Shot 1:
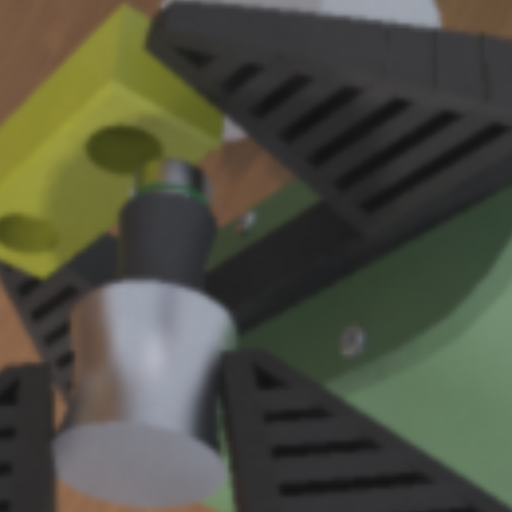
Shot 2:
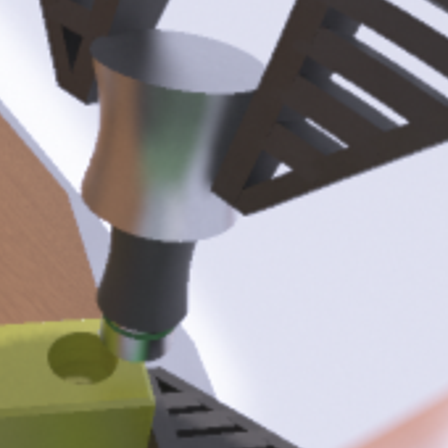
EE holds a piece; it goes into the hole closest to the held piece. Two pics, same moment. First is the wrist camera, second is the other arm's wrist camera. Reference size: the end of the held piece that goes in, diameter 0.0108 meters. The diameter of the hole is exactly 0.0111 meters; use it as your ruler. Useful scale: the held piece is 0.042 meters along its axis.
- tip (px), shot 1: [172, 185]
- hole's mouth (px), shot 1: [124, 151]
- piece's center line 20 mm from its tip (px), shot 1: [156, 306]
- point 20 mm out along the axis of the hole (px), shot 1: [108, 269]
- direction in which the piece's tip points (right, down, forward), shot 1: [0.10, -0.81, 0.58]
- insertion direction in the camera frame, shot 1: [0.09, -0.85, 0.52]
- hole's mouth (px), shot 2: [82, 357]
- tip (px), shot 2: [135, 337]
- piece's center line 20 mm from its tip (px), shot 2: [156, 221]
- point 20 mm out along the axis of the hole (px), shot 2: [88, 258]
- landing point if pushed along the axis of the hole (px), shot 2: [130, 373]
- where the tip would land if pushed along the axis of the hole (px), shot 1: [177, 140]
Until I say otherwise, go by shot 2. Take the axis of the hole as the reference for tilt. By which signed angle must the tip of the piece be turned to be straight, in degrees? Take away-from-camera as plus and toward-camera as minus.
+4.2°
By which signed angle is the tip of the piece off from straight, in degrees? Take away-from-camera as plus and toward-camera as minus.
-4.2°
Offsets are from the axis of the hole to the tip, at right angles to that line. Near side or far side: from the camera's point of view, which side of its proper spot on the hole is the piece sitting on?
Near side
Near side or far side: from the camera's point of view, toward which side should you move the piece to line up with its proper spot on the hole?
Far side
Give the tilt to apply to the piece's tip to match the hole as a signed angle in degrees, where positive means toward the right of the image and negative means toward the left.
+2.0°
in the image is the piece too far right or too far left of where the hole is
too far right
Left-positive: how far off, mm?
-7.6 mm
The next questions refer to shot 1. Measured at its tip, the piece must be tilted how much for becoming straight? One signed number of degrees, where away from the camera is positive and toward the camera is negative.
-4.4°
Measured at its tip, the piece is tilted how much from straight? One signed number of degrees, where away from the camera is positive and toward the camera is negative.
+4.4°
